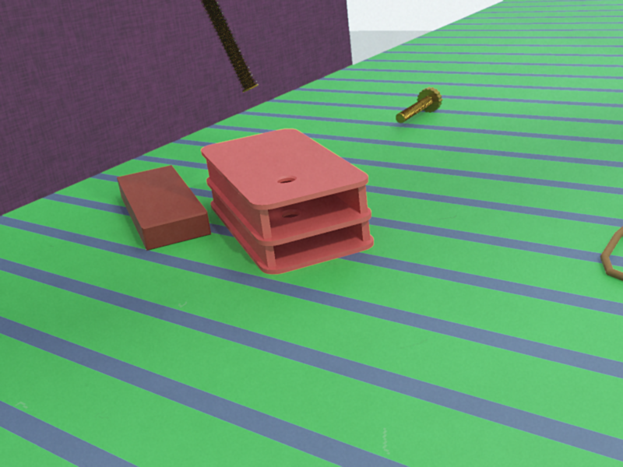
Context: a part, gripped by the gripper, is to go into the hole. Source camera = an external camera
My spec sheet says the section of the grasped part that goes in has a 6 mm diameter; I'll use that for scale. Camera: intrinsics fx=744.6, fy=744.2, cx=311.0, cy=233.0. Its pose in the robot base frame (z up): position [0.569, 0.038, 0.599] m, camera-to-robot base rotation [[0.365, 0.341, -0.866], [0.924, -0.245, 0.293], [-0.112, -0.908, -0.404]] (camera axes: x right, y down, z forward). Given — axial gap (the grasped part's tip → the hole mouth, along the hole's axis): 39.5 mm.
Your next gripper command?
Tilt the part's rear end 17° right and 9° closer to the camera, pivoting on its bottom. Shift the part 8 mm right and 19 mm farther from the camera. Then push it straight in.

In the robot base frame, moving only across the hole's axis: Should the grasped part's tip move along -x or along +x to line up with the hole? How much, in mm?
-x, 16 mm

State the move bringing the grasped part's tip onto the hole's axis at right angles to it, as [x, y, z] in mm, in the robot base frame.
[-16.4, 12.9, 0.0]

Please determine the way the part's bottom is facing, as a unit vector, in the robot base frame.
[0.23, 0.25, -0.94]

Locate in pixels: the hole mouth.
(285, 179)

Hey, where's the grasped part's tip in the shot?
(250, 88)

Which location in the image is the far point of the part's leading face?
(251, 88)

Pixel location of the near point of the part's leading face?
(250, 89)

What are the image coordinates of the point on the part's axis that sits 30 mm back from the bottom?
(209, 1)

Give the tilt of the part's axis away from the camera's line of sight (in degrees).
87°

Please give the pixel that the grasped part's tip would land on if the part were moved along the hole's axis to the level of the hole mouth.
(267, 200)
